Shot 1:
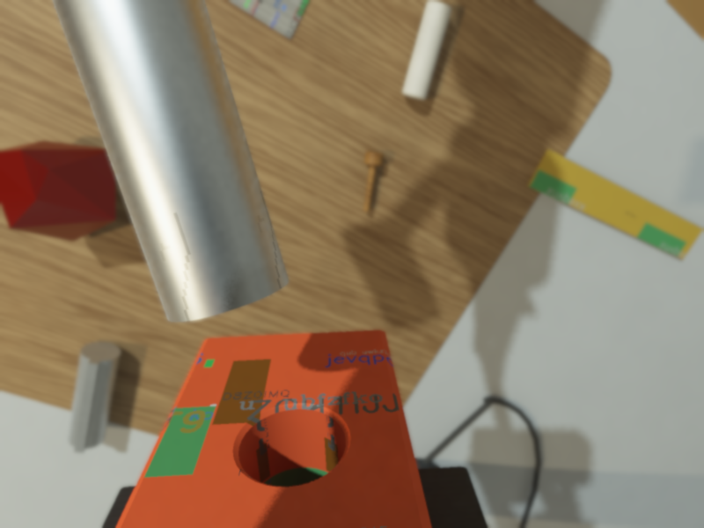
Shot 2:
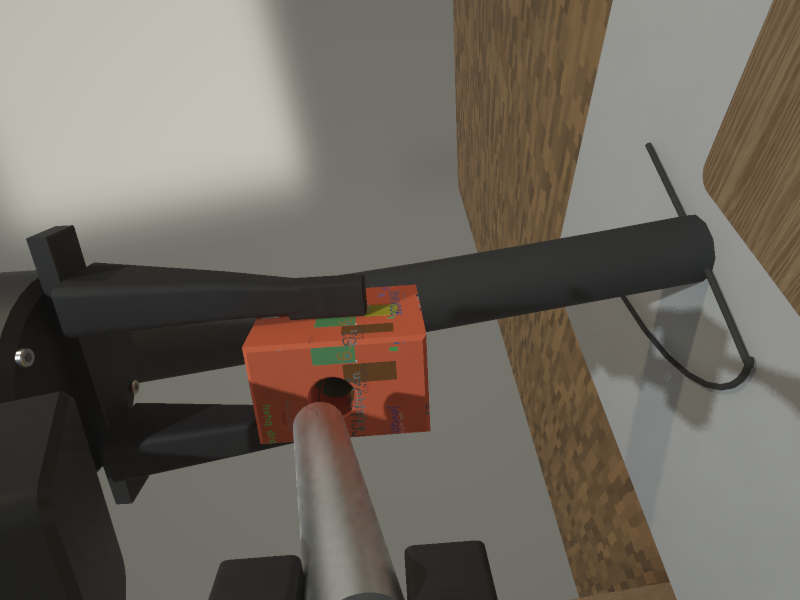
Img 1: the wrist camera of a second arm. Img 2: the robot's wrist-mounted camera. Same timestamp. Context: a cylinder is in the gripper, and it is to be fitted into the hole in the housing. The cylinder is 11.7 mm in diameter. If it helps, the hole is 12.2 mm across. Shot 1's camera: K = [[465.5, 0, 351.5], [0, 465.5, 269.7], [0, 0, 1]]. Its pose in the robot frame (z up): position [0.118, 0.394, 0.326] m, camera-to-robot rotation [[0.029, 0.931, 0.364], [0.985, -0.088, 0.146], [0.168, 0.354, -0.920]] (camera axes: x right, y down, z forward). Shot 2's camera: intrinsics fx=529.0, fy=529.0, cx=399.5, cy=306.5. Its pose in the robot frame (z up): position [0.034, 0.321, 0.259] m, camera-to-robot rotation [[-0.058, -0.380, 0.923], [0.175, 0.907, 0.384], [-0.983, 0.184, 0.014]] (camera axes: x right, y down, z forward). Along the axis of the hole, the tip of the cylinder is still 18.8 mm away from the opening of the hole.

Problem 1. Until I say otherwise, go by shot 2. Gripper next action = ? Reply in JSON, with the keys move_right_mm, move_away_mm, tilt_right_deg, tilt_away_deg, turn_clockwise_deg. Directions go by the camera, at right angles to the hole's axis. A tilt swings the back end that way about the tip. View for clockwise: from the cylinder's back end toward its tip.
{"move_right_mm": 2.4, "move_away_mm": 4.0, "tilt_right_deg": -8, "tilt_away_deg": 15, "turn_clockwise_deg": 0}

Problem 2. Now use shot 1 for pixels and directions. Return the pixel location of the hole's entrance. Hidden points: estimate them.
[292, 440]

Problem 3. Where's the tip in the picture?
[230, 298]

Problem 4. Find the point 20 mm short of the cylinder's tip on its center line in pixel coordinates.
[159, 84]

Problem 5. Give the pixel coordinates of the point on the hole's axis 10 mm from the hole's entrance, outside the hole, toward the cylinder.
[285, 365]

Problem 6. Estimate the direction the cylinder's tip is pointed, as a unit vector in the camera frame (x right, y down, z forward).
[0.26, 0.95, 0.19]

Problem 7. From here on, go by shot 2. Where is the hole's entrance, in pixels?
[333, 398]

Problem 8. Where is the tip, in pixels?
[318, 426]

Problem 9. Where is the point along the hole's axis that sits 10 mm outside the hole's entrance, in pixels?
[330, 420]

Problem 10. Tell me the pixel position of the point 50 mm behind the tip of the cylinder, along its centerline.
[345, 558]

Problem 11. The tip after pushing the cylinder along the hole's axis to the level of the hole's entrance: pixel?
[325, 384]

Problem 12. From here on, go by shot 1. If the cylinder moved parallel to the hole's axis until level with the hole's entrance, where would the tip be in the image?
[251, 451]

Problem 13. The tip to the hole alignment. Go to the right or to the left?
Right

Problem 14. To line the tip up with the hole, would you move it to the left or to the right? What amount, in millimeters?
Right, 5 mm
